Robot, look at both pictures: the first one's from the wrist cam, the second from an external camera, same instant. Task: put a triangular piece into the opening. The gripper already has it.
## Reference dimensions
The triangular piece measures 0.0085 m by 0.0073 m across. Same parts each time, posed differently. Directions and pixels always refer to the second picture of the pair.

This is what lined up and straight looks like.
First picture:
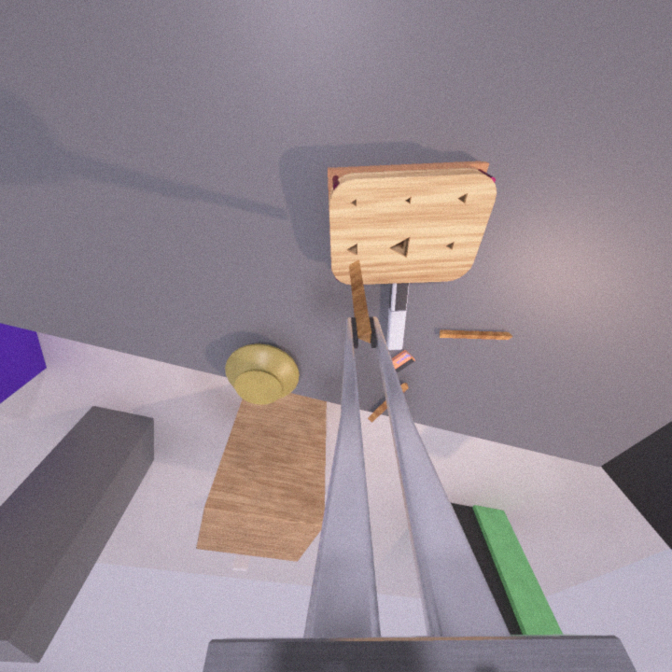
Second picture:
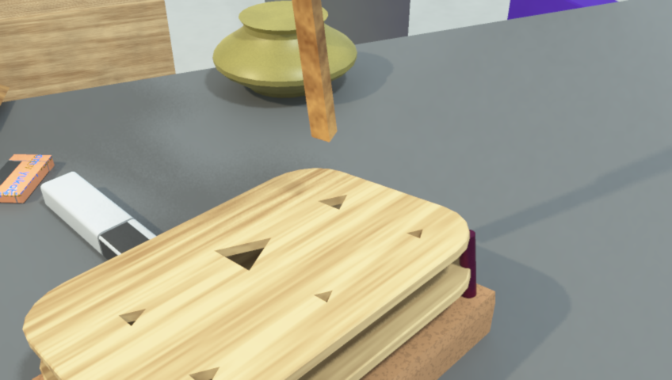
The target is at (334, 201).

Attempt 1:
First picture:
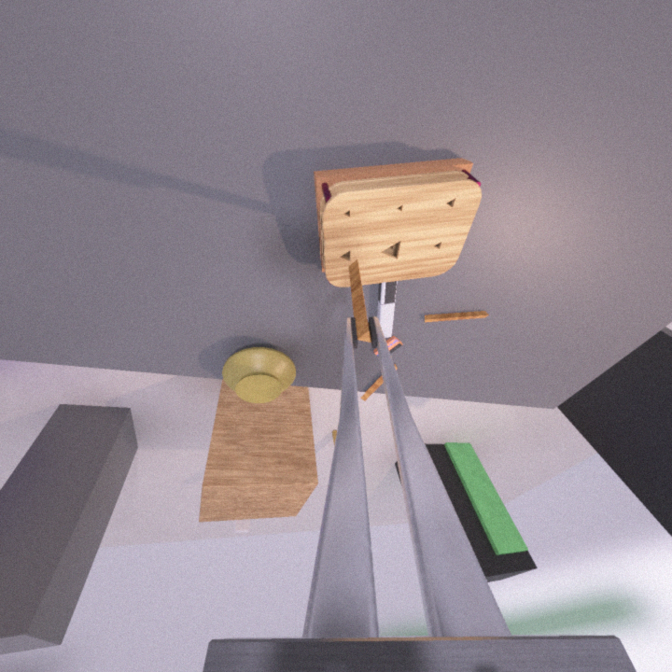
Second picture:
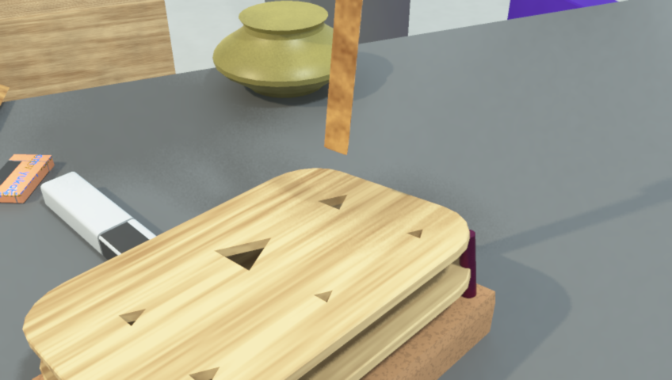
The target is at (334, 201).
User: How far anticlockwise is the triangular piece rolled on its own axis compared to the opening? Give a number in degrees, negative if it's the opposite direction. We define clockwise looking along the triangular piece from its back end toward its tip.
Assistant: 11.2
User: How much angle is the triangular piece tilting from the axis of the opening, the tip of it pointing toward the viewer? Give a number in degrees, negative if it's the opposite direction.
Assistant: -0.7
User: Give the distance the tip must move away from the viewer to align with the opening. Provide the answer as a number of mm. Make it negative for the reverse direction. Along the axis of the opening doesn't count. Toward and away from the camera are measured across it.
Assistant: 7.0

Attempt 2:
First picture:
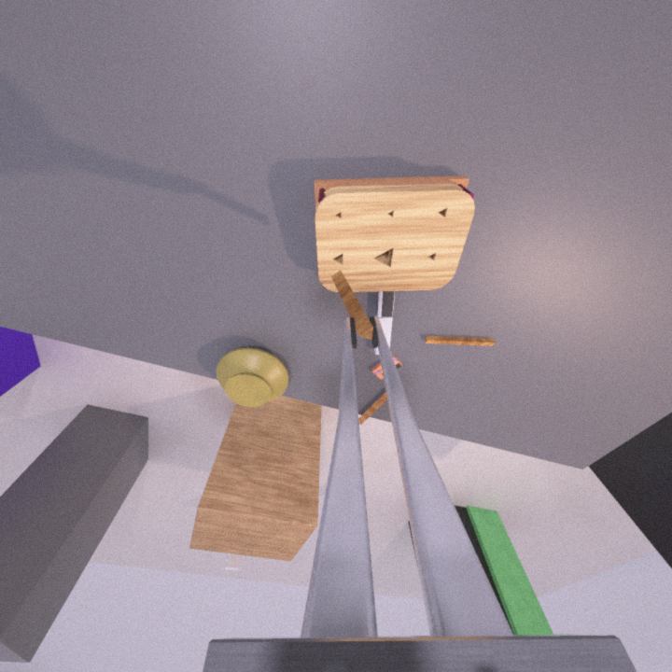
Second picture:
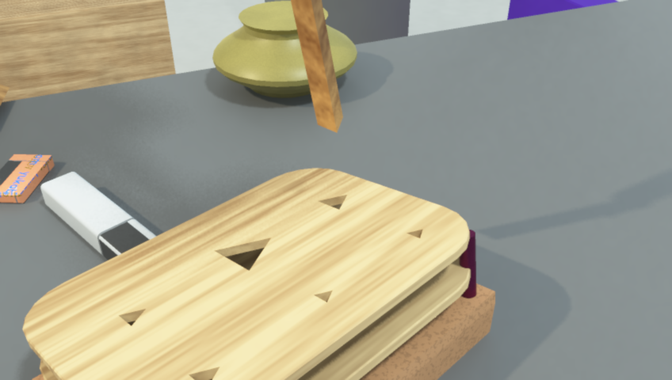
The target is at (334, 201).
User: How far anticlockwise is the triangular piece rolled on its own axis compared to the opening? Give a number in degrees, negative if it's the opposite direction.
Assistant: 0.8
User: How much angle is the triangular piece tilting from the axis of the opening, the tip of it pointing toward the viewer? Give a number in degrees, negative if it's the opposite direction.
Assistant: -12.6
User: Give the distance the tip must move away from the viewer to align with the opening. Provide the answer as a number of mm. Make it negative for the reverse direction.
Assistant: -0.4

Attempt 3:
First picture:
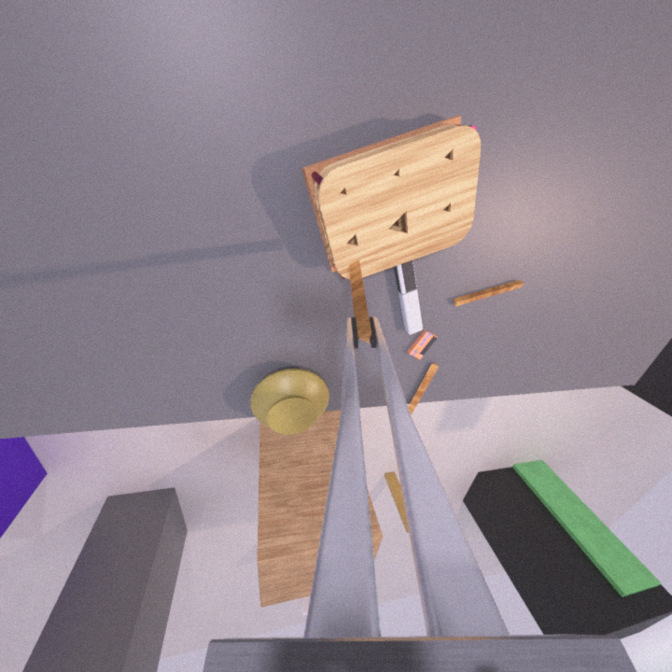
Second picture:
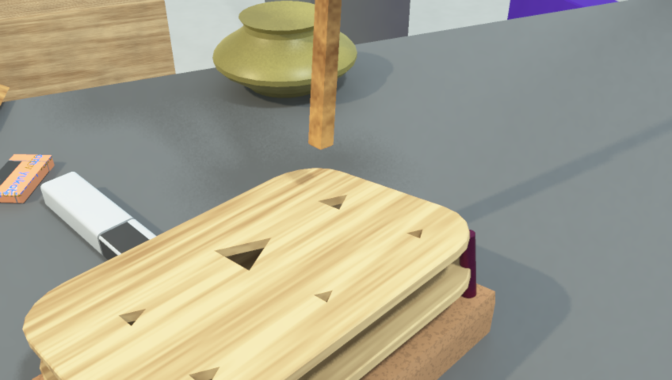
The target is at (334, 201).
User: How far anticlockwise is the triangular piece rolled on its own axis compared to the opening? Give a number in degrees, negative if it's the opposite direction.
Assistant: -12.8
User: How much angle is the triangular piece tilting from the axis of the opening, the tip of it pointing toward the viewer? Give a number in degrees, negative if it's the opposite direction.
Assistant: 9.6
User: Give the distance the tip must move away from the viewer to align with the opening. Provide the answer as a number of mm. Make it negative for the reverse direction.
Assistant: -11.1

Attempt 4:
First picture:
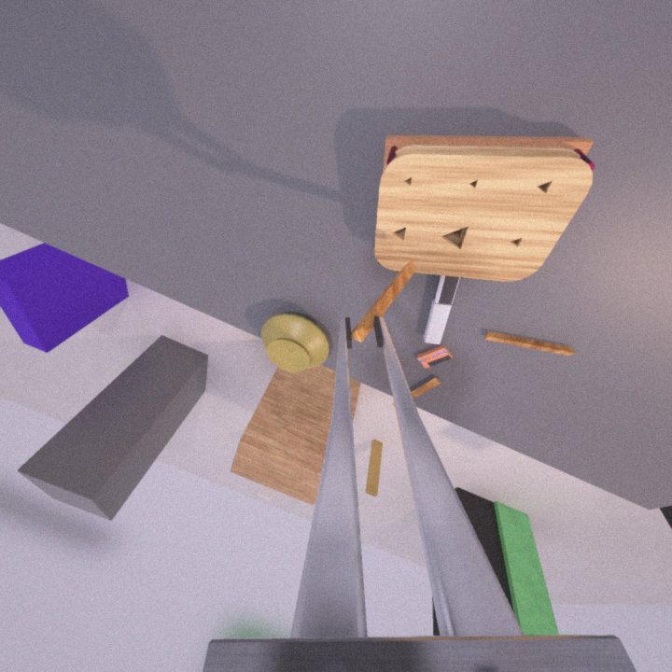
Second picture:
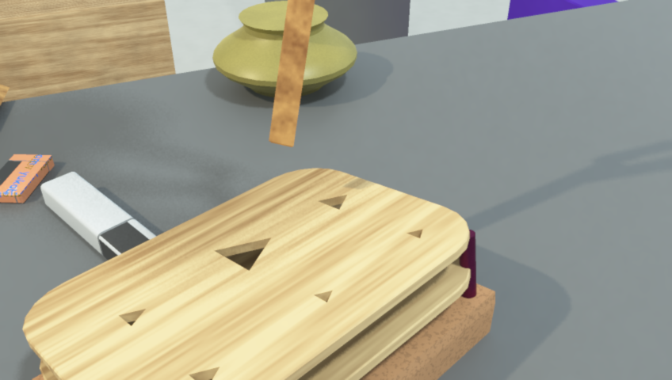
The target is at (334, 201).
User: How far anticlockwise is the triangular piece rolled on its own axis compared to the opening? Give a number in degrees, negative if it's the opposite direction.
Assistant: 27.0
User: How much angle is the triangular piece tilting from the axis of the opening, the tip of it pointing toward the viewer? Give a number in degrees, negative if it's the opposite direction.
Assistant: 11.6
